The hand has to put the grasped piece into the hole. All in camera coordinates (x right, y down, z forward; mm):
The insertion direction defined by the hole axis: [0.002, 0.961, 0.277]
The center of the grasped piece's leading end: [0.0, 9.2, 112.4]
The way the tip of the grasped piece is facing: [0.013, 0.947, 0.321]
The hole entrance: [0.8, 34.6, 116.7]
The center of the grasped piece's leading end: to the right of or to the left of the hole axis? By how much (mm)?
left, 0.8 mm
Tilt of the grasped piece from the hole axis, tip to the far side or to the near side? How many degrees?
far side, 3°
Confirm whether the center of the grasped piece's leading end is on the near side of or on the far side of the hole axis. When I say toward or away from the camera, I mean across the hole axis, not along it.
far side
